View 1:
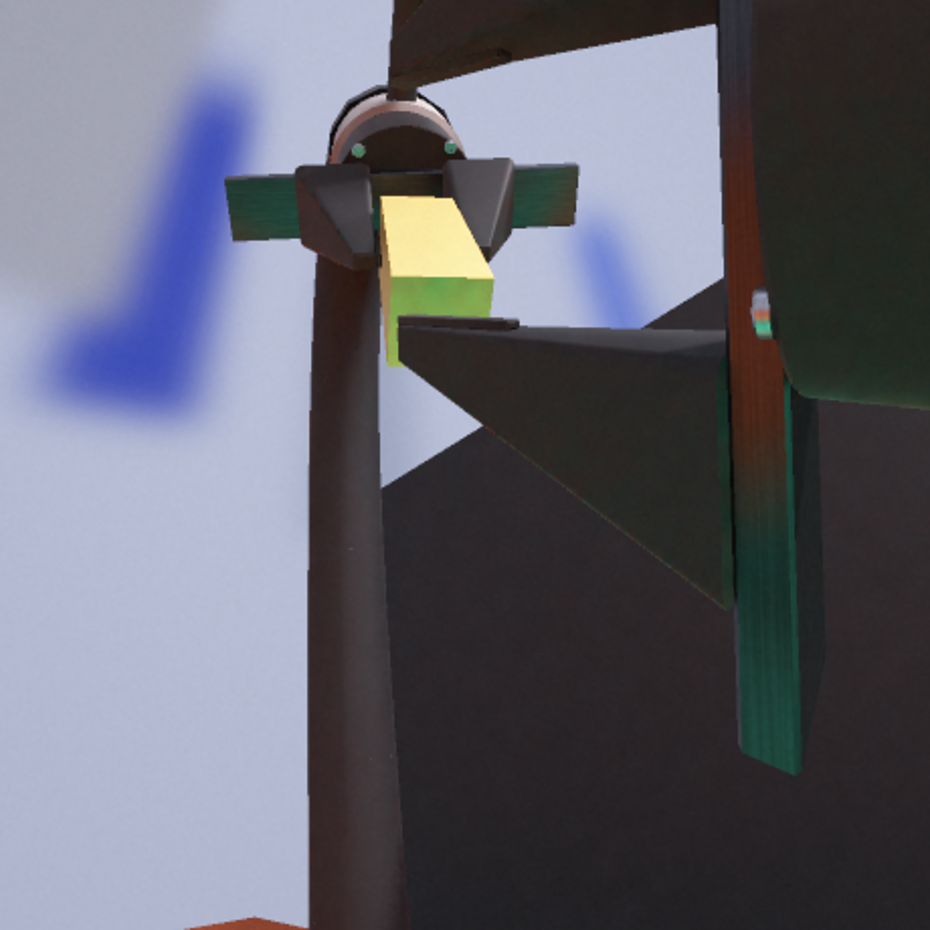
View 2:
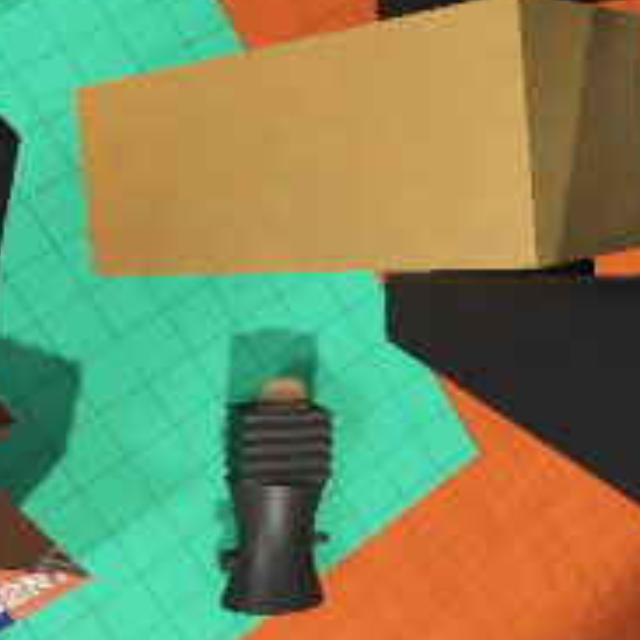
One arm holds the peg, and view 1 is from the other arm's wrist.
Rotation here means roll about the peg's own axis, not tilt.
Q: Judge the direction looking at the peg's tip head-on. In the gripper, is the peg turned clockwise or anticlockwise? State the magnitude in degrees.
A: 5° clockwise

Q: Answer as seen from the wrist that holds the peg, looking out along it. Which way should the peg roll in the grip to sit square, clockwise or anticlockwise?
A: Clockwise

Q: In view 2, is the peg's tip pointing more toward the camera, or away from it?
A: Away

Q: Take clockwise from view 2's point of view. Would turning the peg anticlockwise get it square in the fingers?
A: No

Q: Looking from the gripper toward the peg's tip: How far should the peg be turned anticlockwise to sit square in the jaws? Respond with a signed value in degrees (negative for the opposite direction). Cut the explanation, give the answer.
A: -5
